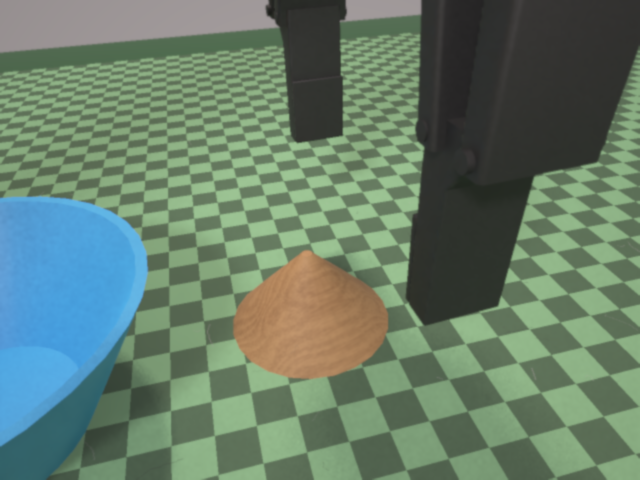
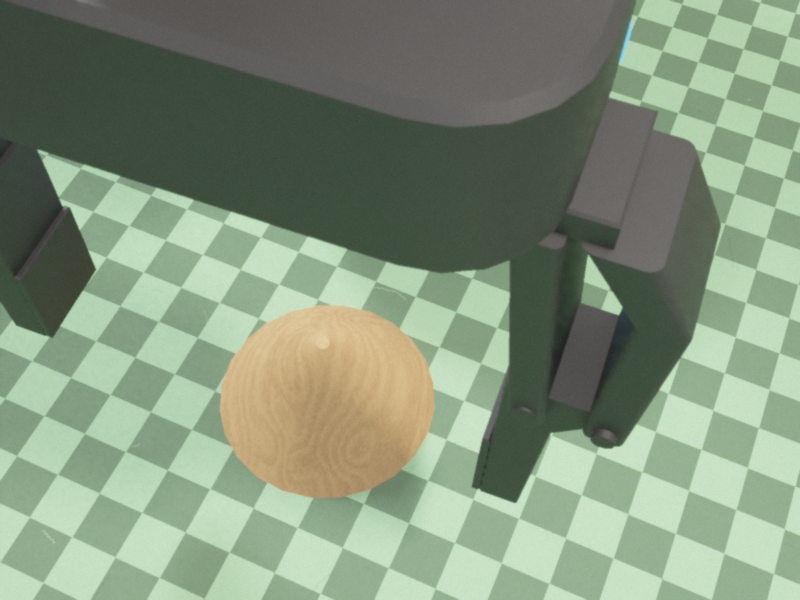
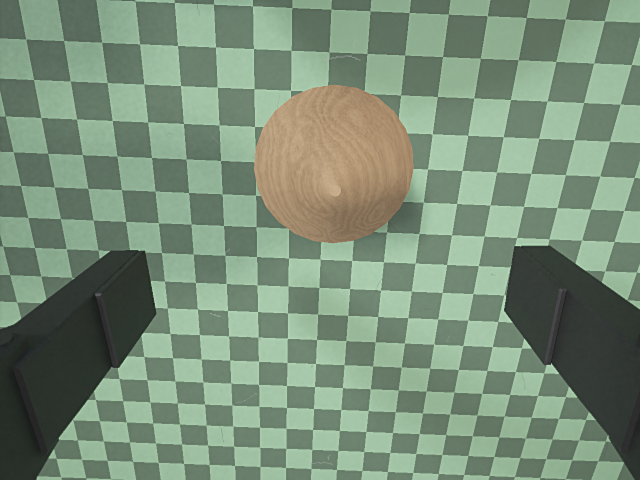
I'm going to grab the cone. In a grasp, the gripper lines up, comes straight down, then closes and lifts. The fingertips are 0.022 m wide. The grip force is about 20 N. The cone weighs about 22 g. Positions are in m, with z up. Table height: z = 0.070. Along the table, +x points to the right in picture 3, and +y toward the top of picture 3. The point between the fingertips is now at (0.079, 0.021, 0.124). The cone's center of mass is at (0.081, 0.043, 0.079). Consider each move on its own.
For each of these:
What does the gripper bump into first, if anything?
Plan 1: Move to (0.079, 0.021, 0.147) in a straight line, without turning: Nothing
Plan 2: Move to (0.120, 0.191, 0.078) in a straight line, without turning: The bowl
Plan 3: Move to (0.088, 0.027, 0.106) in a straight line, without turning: Nothing
